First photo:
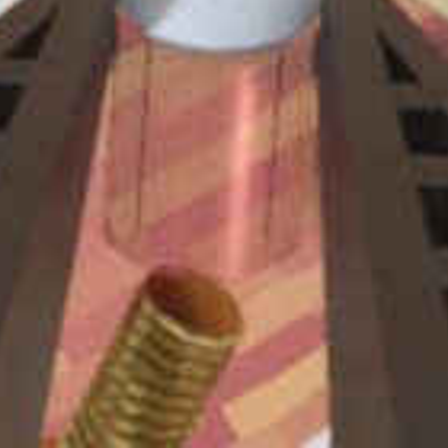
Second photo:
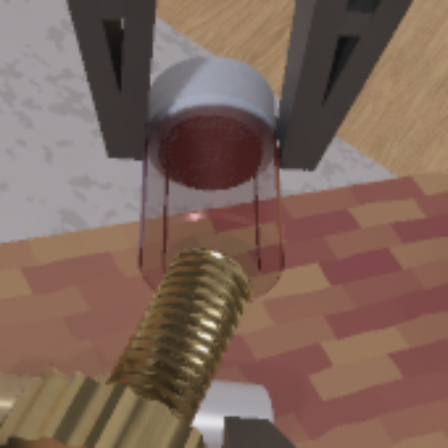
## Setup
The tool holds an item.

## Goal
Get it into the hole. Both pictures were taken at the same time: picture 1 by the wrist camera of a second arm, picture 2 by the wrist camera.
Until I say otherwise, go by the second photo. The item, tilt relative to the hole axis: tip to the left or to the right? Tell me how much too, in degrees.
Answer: 21 degrees right
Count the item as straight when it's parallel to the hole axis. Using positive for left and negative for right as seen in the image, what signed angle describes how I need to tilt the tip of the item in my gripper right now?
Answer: 21°
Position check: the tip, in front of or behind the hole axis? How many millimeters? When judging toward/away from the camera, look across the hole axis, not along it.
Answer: 2.7 mm in front
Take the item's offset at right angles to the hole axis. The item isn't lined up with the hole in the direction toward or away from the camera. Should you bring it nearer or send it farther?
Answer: Farther
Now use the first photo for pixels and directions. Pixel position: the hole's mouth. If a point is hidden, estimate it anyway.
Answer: (202, 230)
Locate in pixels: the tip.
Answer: (195, 301)
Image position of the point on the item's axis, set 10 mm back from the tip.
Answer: (133, 421)
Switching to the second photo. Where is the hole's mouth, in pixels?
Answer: (211, 265)
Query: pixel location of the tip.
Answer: (213, 277)
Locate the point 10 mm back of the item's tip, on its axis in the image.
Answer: (170, 360)
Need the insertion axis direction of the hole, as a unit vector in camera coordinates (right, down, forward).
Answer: [0.01, -0.68, 0.73]
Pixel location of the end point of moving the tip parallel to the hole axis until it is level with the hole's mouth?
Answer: (212, 246)
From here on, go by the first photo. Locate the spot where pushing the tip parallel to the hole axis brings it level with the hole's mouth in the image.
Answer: (199, 250)
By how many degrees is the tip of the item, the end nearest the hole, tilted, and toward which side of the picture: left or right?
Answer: 21° to the right
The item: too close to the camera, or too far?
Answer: Too close
